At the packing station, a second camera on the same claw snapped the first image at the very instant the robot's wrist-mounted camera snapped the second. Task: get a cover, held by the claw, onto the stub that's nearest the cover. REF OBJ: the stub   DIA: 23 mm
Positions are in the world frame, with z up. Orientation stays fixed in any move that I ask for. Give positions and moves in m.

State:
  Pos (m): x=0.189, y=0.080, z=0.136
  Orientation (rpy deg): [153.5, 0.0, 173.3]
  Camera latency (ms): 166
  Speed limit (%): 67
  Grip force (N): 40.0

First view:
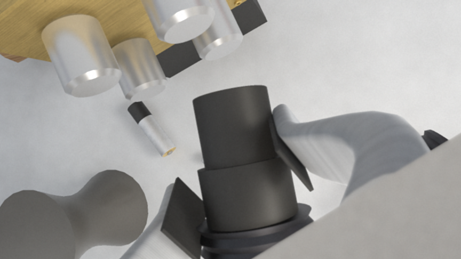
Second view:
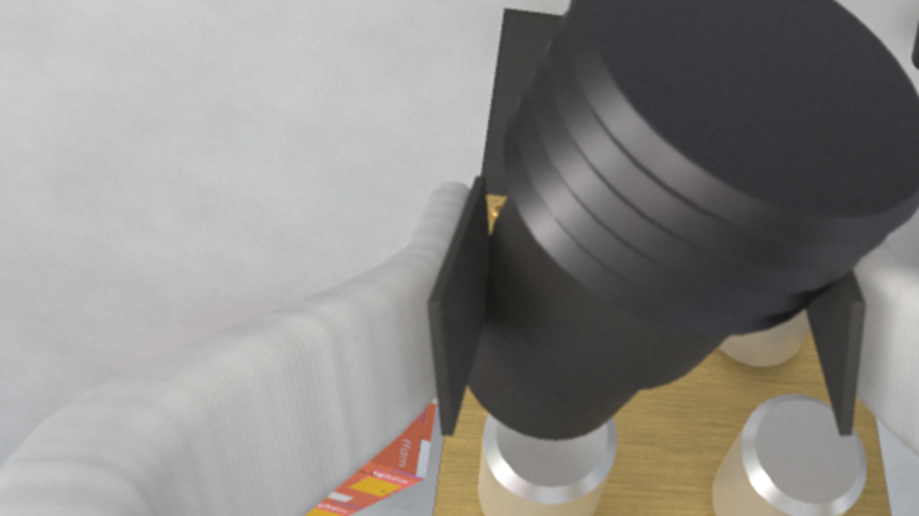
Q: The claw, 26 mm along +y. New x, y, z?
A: x=0.189, y=0.106, z=0.136
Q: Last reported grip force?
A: 40.0 N
